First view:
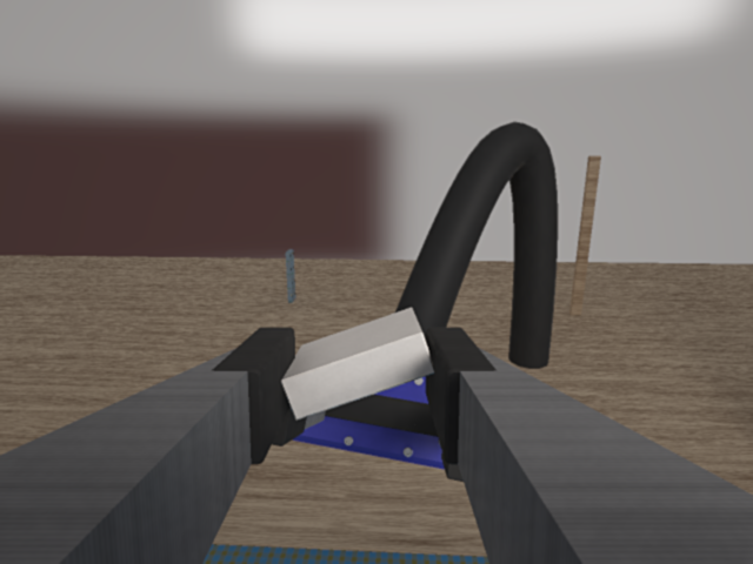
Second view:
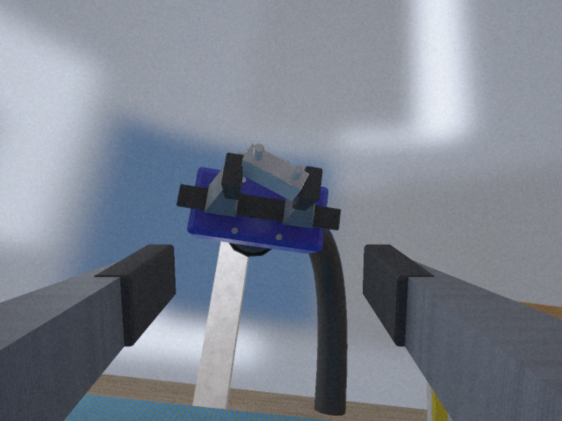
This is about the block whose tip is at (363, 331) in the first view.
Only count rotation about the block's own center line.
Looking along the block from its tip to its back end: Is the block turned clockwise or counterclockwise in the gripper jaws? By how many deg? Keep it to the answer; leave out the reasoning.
19° clockwise

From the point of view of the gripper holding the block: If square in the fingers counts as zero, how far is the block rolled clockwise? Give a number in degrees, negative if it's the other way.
-19
